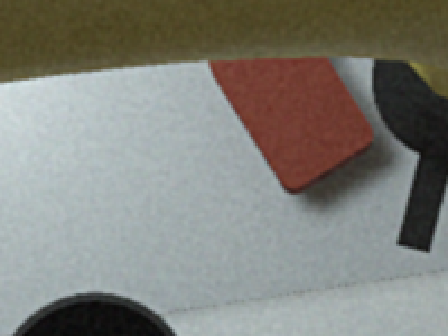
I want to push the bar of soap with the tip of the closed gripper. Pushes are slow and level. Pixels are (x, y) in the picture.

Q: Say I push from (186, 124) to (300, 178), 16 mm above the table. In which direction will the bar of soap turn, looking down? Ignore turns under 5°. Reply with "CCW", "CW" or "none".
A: CCW

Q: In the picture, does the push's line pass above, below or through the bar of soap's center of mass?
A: Below it

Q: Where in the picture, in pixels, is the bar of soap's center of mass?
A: (291, 102)

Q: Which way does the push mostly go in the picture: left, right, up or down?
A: right
